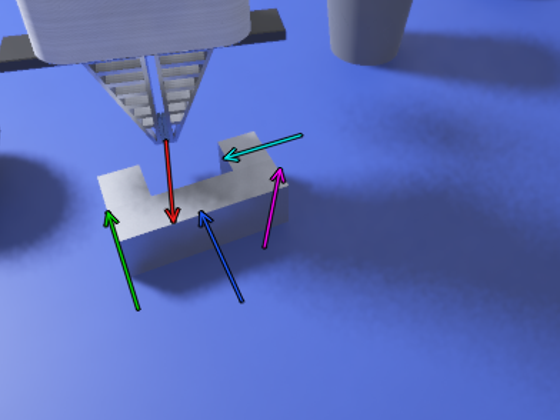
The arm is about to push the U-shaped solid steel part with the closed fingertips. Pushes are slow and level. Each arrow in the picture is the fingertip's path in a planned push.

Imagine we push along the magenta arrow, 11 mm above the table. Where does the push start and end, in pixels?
From (264, 247) to (280, 169)

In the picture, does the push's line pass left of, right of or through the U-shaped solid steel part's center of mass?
Right of it

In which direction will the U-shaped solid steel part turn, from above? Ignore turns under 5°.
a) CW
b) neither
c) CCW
c
